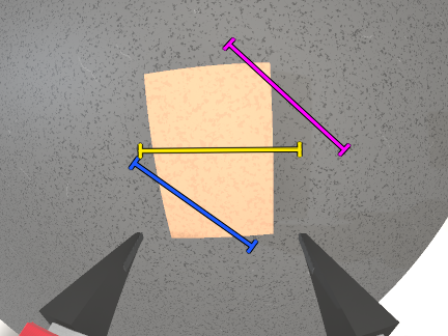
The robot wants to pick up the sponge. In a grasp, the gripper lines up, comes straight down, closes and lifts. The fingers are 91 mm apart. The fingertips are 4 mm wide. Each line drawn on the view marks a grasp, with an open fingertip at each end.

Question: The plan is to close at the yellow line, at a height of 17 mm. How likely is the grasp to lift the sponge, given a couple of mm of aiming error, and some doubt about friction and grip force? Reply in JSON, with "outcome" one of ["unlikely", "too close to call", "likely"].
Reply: {"outcome": "likely"}
